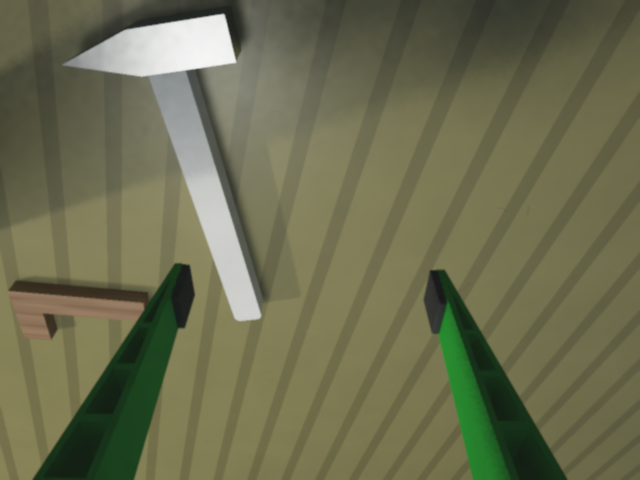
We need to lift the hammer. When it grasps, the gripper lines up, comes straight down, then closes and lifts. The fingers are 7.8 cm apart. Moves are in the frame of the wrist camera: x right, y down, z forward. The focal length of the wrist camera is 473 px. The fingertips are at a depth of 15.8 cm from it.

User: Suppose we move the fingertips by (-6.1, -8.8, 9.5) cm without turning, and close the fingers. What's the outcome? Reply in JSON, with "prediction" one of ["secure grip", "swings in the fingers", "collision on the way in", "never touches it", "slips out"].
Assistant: {"prediction": "secure grip"}

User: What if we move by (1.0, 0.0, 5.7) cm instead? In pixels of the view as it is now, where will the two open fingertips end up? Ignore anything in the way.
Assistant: (248, 269) and (420, 272)

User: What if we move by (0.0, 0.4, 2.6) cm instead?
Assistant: (210, 283) and (411, 287)

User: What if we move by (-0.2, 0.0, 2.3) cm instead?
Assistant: (204, 274) and (408, 279)

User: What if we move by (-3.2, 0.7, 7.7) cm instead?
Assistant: (169, 280) and (327, 283)

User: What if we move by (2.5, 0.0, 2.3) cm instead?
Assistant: (275, 274) and (478, 279)

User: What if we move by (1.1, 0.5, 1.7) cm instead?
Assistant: (235, 290) and (445, 294)

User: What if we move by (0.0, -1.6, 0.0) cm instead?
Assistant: (192, 230) and (426, 236)

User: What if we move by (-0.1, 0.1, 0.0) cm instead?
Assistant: (189, 283) and (422, 288)
